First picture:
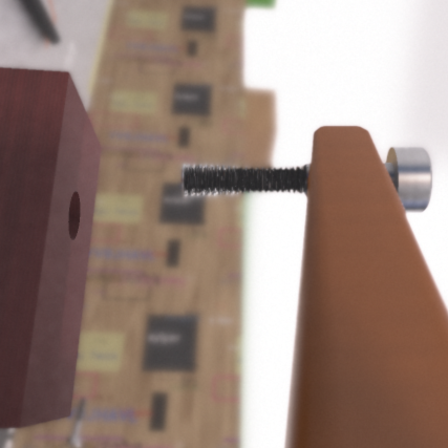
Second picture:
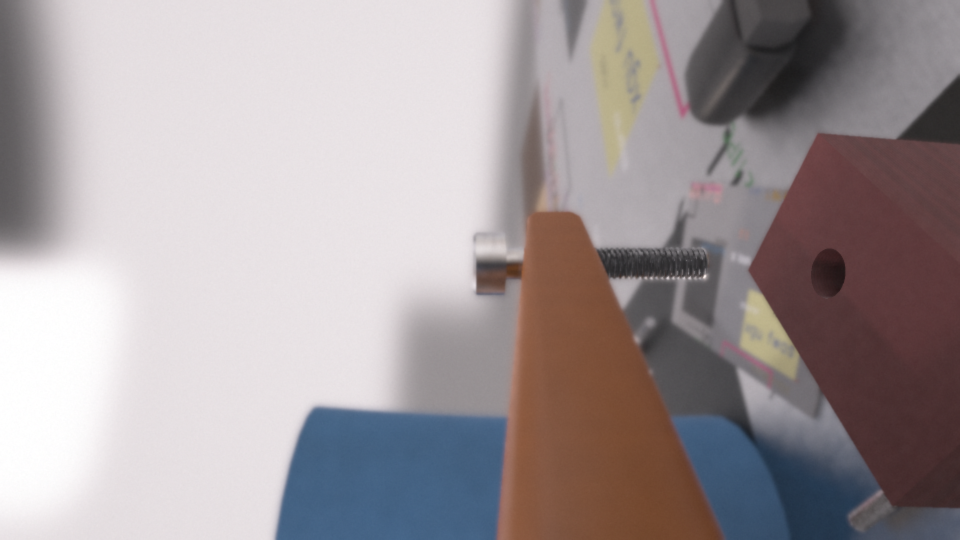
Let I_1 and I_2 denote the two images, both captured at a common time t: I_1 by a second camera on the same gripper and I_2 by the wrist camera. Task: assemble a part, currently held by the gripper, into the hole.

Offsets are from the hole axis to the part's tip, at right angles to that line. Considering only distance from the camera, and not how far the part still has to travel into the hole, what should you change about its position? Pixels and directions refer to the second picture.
Move it closer to the camera
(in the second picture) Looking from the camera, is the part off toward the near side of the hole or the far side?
Far side
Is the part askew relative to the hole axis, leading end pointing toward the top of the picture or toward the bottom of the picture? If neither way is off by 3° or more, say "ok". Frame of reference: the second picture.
up
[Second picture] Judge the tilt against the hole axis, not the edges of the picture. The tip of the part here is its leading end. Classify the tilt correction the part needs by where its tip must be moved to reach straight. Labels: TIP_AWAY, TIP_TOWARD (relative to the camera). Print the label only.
TIP_AWAY
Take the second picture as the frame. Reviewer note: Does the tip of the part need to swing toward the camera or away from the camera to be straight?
The tip needs to swing 4.2° away from the camera.
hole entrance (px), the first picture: (74, 215)
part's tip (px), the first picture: (182, 180)
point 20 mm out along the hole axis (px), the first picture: (251, 223)
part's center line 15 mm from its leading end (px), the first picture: (316, 180)
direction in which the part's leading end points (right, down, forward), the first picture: [-1.00, 0.00, 0.00]
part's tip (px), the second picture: (703, 263)
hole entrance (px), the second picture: (827, 273)
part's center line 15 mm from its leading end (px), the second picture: (575, 263)
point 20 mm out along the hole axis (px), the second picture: (651, 262)
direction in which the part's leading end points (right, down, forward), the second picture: [1.00, 0.00, 0.00]
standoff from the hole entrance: 12.0 mm
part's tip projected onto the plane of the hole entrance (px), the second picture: (800, 269)
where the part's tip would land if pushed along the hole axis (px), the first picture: (73, 174)
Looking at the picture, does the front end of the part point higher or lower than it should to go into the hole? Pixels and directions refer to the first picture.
lower
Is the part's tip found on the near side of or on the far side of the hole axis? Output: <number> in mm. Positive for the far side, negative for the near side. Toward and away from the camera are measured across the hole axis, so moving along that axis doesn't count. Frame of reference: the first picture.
-1.4
